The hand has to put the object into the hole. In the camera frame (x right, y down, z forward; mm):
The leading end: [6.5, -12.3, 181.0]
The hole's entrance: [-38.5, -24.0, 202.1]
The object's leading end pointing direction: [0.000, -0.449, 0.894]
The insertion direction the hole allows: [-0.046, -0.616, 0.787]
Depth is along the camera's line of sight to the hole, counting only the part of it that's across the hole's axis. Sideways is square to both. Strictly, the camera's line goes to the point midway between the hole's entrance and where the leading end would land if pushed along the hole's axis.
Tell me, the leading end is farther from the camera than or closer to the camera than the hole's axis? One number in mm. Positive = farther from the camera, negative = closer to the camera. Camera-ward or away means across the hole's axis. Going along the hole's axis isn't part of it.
-7.5
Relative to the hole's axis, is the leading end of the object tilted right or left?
Right
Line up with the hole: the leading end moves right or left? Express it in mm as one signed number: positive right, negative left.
-43.4
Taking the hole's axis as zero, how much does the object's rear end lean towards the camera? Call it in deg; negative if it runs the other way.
11.2
